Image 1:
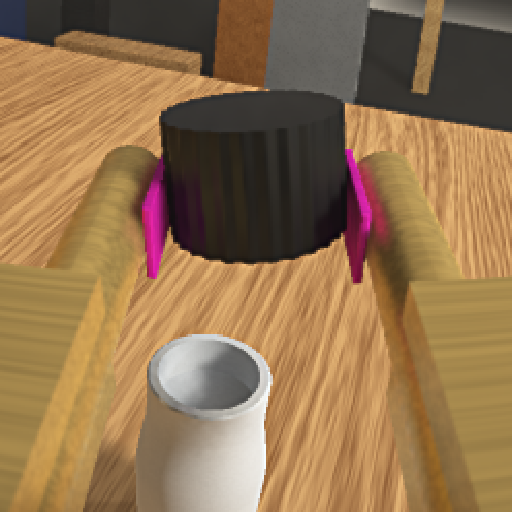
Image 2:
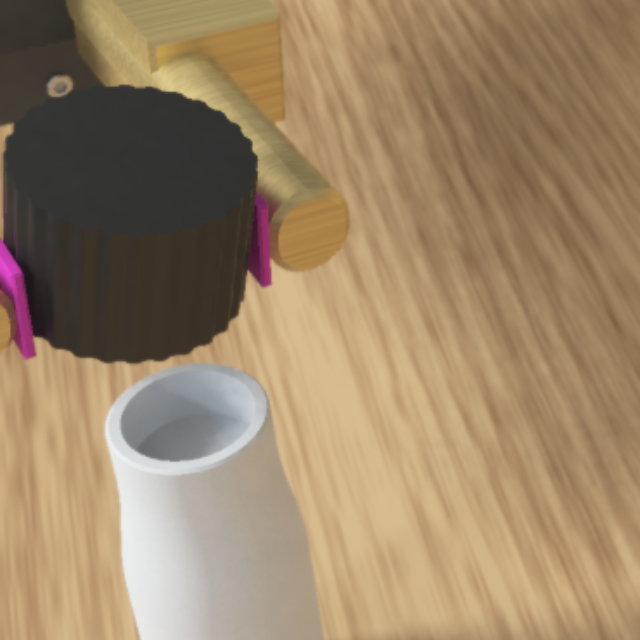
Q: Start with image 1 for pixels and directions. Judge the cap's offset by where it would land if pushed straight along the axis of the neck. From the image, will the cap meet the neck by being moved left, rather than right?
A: Yes

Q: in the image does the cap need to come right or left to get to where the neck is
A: left

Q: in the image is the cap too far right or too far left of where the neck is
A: too far right

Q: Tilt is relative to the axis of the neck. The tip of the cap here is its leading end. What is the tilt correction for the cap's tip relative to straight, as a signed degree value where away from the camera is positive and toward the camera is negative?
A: +8°

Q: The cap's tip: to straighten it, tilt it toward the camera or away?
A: Away, by 8°.

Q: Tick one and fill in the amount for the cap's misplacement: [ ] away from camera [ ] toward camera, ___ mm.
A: Away from camera, 7.1 mm

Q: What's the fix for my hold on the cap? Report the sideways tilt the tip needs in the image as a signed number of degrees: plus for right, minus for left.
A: -10°
